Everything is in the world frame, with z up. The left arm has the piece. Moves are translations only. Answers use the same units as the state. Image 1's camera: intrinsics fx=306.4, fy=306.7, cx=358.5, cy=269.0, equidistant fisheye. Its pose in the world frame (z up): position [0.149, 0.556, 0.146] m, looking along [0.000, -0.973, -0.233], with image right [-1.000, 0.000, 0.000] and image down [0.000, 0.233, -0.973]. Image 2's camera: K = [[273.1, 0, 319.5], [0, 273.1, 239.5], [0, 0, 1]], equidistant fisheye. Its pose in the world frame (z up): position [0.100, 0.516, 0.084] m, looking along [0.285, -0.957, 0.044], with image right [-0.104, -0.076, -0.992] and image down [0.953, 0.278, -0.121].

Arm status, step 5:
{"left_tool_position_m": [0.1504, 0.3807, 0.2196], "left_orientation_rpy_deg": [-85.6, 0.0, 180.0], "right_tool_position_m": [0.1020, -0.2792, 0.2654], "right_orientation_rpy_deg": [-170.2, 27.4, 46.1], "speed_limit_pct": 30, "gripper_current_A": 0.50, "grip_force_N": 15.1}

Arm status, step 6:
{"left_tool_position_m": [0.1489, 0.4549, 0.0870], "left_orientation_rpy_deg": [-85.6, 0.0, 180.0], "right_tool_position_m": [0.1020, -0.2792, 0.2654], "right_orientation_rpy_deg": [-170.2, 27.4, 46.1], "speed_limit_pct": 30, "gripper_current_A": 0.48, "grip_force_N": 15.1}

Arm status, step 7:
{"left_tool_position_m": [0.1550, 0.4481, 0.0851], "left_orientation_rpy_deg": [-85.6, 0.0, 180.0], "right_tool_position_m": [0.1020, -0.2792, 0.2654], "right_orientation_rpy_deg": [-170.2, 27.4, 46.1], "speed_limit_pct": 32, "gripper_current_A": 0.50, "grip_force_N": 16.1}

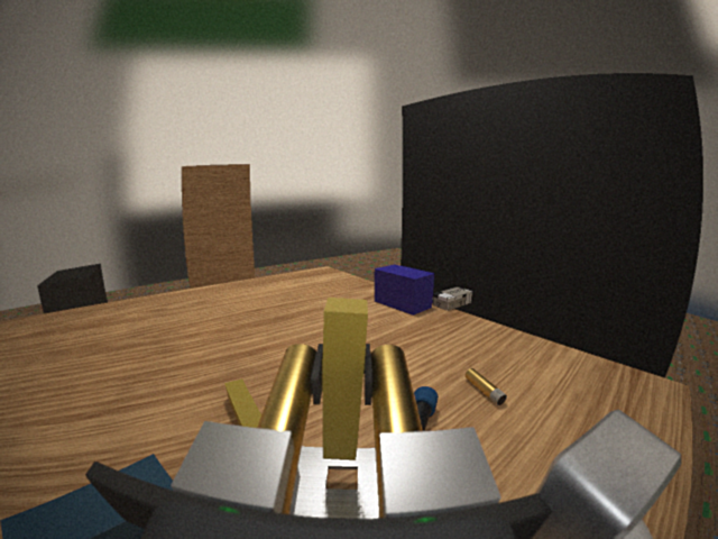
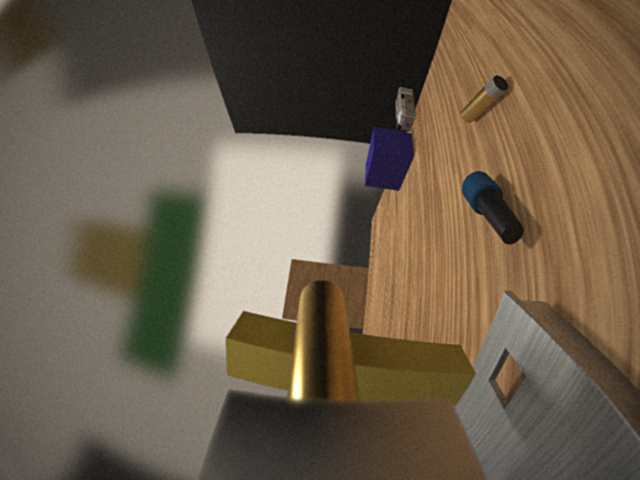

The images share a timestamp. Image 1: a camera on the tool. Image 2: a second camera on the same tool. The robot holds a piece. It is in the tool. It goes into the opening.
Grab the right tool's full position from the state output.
[0.1020, -0.2792, 0.2654]
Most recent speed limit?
32%
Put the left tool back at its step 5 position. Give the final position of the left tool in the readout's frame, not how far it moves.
[0.1504, 0.3807, 0.2196]
